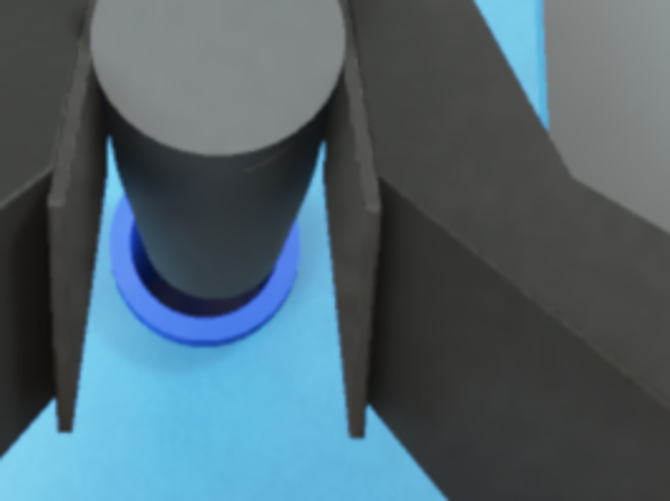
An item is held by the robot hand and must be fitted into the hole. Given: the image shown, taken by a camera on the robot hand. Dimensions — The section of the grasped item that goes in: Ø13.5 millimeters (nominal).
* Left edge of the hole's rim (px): (129, 240)
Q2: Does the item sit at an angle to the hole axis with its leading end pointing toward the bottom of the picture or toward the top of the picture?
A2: Down
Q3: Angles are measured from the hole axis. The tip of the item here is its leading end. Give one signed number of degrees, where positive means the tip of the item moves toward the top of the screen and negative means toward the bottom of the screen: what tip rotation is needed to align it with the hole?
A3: 3.3
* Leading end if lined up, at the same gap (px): (205, 153)
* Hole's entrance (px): (204, 240)
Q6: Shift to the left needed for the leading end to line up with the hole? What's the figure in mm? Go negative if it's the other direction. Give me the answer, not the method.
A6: 0.7
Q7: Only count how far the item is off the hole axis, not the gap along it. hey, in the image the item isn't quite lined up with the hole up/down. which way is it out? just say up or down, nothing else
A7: down
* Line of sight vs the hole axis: 14.7 degrees
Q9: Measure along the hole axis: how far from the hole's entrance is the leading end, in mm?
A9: Hard to tell from nearly end-on: about 14 to 29 mm. A look from the side would settle it.
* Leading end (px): (214, 225)
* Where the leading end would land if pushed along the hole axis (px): (212, 302)
